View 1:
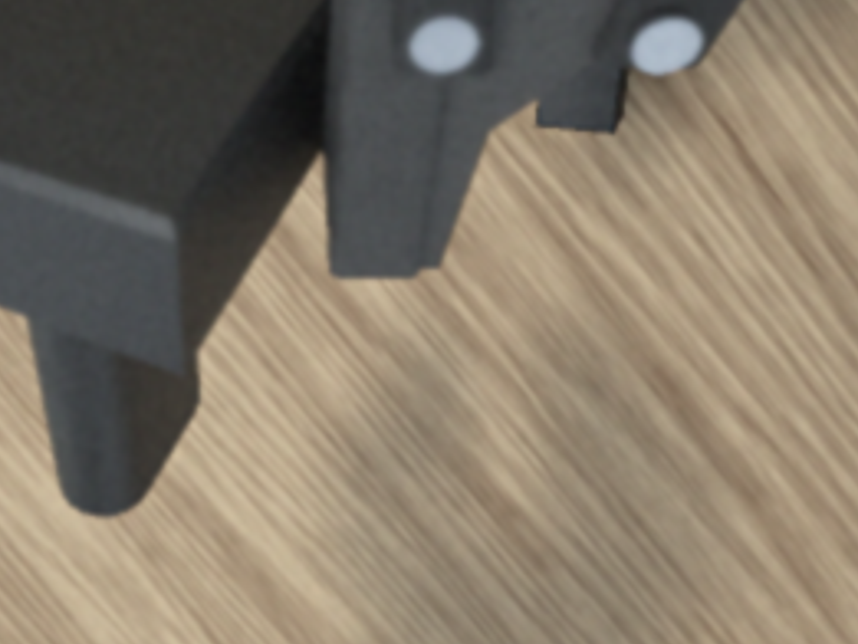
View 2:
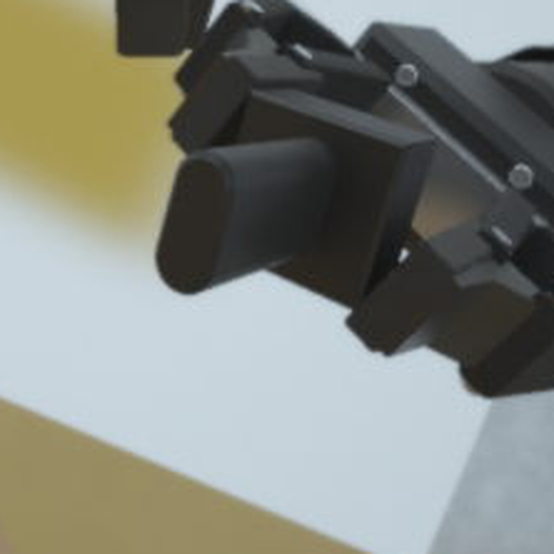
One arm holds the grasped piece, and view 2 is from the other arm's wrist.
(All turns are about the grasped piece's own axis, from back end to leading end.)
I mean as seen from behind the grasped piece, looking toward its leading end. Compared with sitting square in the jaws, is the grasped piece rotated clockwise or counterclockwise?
clockwise
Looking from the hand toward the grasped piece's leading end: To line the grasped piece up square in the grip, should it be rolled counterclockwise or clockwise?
counterclockwise
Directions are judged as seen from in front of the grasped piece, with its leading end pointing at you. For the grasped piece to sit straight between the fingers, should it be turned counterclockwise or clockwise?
clockwise
